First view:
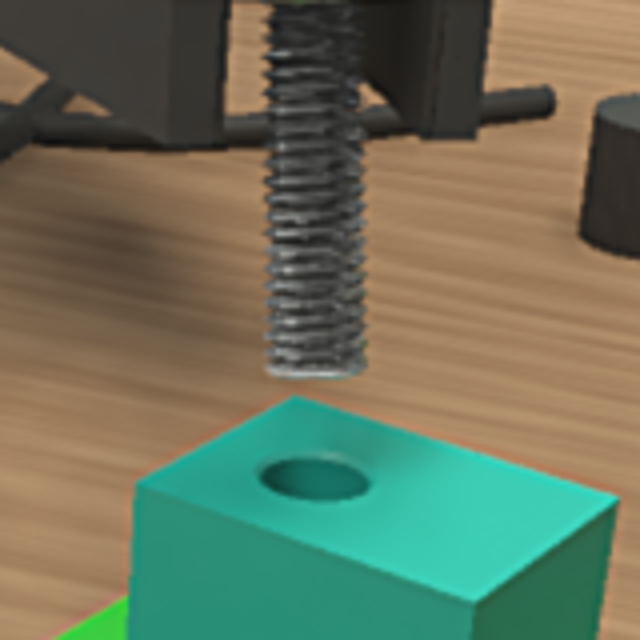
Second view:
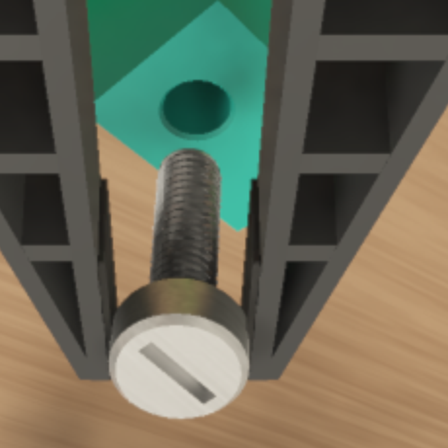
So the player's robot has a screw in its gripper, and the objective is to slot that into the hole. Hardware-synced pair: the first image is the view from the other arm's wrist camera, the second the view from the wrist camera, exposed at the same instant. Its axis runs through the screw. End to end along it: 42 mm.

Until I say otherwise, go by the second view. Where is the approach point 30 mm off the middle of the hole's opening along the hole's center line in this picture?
(197, 270)
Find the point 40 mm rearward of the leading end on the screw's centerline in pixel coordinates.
(178, 362)
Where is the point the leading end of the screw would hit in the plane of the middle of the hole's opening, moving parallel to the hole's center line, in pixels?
(189, 116)
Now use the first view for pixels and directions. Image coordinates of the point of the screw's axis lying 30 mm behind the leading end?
(313, 43)
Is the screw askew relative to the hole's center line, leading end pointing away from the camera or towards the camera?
towards
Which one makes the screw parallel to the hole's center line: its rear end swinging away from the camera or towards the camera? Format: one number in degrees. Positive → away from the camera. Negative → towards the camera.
-11
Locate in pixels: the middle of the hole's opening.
(315, 475)
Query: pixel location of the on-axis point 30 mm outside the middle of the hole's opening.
(342, 175)
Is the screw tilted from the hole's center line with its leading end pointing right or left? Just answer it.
right
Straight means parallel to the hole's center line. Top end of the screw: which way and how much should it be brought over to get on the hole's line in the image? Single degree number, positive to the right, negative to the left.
5°
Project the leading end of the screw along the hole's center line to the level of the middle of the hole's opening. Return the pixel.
(306, 480)
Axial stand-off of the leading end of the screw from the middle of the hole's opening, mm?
11 mm
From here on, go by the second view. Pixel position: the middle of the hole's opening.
(196, 111)
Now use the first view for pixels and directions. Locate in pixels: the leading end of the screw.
(316, 370)
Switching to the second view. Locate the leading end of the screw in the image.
(189, 175)
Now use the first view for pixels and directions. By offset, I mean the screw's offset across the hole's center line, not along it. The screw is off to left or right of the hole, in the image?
Left
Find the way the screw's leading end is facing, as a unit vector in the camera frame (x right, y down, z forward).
[0.03, 0.95, 0.32]
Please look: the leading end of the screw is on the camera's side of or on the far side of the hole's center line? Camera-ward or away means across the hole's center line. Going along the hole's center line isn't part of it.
camera's side
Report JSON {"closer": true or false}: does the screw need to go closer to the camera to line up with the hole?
{"closer": false}
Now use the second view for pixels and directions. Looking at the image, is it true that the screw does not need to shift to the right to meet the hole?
No
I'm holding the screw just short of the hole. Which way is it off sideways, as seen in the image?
Left.
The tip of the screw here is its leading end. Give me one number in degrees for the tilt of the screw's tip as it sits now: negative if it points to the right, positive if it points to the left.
-2°
